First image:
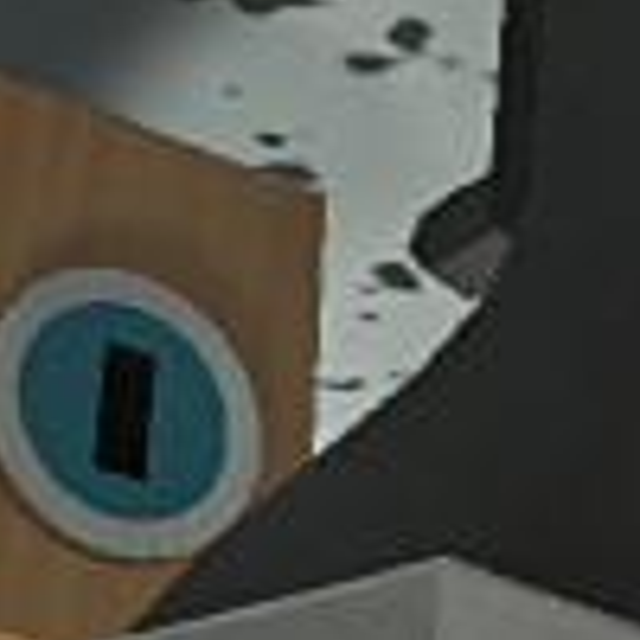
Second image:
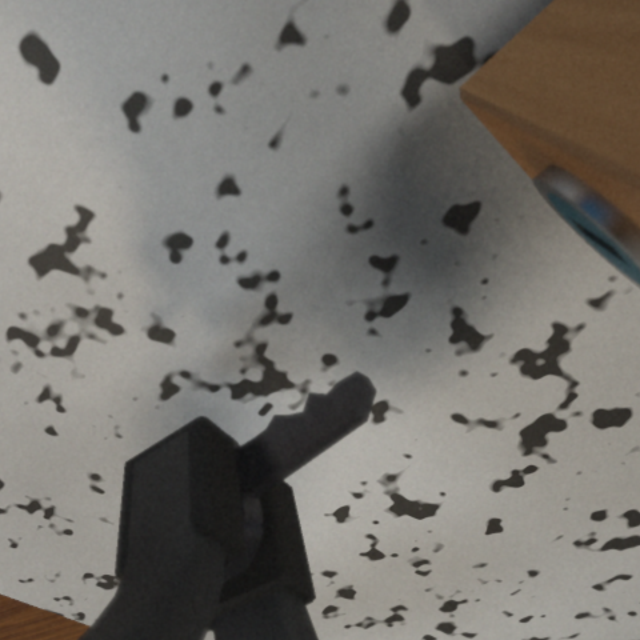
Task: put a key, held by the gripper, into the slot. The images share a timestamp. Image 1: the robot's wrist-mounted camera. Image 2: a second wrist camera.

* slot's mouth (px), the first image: (124, 410)
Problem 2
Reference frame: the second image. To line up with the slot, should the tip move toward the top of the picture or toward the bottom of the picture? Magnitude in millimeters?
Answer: down, 1.9 mm
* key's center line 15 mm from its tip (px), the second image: (281, 444)
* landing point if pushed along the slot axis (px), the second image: (583, 225)
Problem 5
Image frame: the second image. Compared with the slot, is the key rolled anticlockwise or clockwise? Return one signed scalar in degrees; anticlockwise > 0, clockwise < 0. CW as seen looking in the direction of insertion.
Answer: -18
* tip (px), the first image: (434, 248)
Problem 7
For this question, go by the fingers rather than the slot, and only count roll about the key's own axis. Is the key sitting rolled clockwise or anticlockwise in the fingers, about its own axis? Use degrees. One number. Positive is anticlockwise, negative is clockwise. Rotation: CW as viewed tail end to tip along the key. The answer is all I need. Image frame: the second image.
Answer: -14
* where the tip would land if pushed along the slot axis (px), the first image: (155, 407)
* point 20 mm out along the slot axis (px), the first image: (309, 306)
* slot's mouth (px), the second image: (597, 239)
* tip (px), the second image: (366, 380)
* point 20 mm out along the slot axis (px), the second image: (434, 353)
